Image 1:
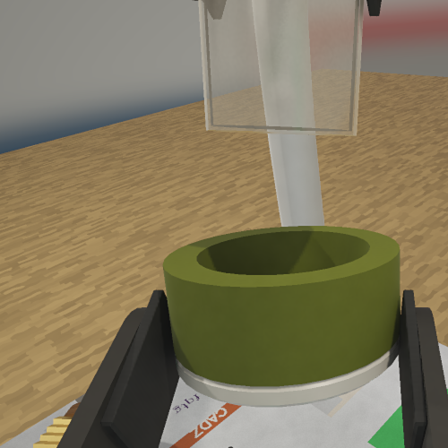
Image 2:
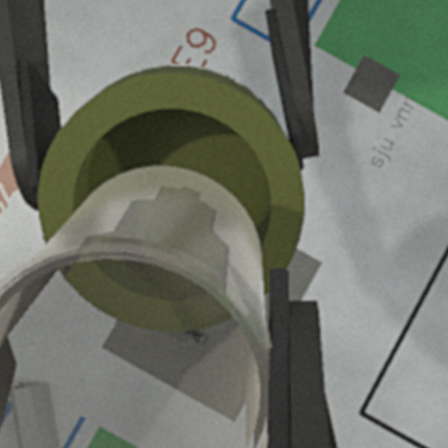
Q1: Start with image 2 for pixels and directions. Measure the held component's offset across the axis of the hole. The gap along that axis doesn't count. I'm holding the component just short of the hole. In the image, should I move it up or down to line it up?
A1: up
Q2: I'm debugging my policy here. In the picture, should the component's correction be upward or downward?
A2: Upward
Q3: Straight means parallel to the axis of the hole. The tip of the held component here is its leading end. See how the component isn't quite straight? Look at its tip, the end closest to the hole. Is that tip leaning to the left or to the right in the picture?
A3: Right
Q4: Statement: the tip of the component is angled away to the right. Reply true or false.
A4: true
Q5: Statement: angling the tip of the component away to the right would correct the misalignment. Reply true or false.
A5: false
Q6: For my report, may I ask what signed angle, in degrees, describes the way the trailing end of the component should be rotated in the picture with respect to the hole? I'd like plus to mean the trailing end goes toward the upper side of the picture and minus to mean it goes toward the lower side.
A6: +2.3°
